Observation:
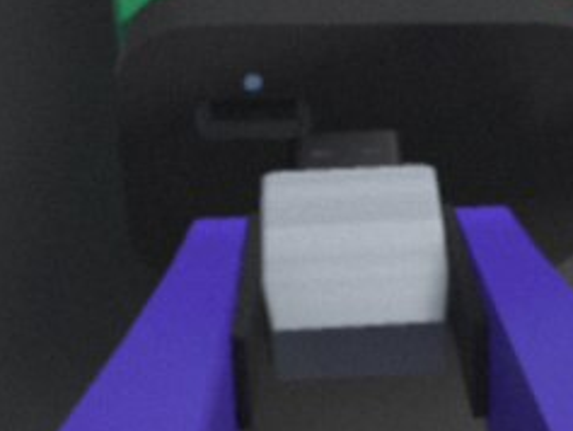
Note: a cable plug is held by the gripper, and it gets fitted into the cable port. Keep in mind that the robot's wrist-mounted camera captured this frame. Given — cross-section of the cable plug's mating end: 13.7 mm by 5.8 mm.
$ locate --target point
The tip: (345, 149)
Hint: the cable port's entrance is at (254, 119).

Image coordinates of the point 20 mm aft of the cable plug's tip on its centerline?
(354, 272)

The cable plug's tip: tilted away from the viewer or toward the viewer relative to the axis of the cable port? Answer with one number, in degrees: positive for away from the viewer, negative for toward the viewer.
0

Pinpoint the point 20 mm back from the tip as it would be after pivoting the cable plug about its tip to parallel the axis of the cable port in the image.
(354, 271)

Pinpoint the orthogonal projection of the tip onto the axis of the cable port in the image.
(252, 155)

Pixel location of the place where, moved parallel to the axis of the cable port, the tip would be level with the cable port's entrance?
(343, 114)

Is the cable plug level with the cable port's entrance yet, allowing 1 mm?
No

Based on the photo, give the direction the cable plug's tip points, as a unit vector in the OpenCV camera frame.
[-0.07, -0.58, 0.81]

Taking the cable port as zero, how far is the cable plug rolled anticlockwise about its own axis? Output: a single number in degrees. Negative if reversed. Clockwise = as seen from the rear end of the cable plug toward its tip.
2

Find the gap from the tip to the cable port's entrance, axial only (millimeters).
6.9

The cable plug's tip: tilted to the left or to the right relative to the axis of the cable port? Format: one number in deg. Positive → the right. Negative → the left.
0

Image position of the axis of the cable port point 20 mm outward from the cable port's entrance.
(250, 232)
